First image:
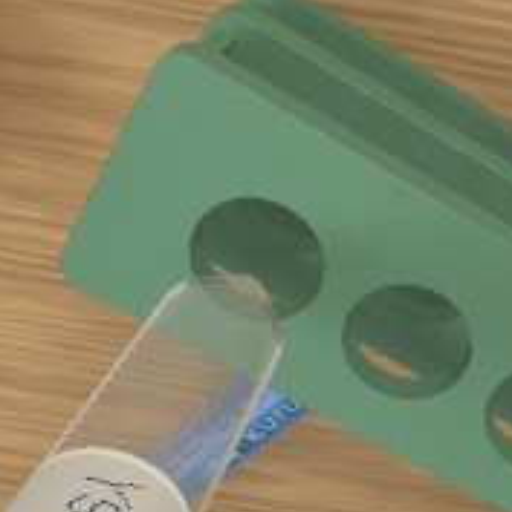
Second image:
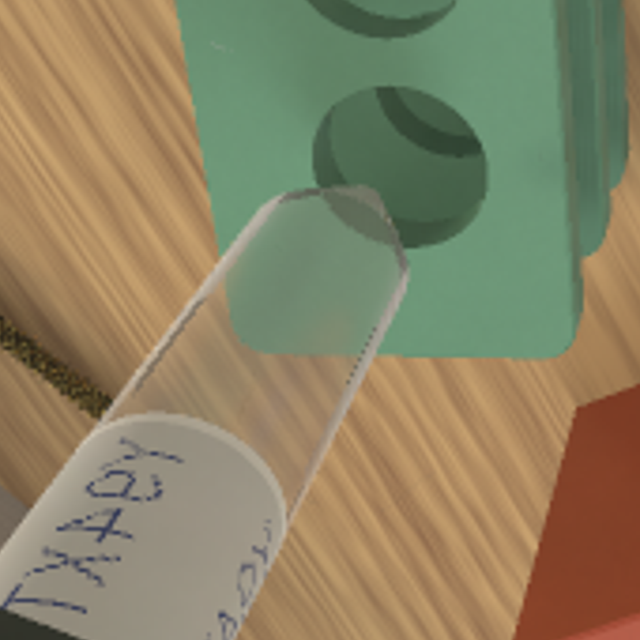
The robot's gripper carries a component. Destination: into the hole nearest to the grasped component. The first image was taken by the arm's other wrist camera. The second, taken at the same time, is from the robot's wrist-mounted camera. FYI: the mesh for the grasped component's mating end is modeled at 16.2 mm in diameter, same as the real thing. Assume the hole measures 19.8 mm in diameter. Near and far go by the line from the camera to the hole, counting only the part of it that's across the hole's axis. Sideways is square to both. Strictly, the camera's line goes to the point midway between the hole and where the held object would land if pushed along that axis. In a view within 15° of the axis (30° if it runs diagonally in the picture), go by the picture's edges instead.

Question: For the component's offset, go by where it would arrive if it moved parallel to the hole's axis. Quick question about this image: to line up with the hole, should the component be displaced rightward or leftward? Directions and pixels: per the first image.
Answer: It should be displaced leftward.
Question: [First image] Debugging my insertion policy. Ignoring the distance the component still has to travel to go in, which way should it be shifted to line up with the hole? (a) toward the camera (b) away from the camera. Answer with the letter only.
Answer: b
